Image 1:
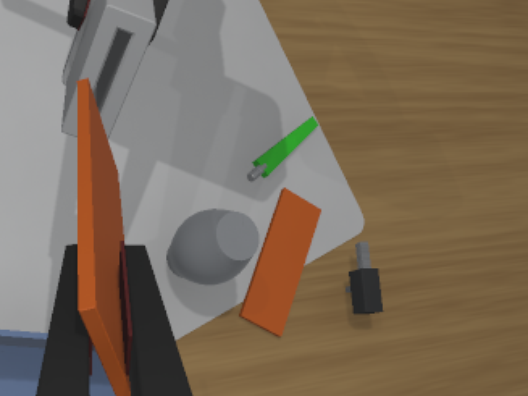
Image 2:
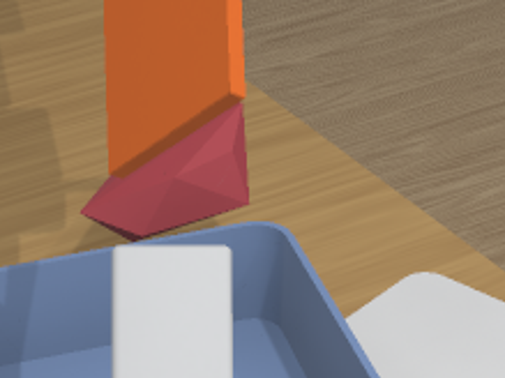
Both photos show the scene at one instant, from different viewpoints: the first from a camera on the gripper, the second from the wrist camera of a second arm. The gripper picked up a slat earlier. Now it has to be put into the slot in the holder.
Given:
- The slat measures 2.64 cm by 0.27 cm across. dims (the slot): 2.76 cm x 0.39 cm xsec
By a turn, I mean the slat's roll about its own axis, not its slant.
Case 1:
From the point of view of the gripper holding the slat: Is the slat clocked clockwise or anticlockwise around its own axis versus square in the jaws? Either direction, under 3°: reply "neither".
Anticlockwise
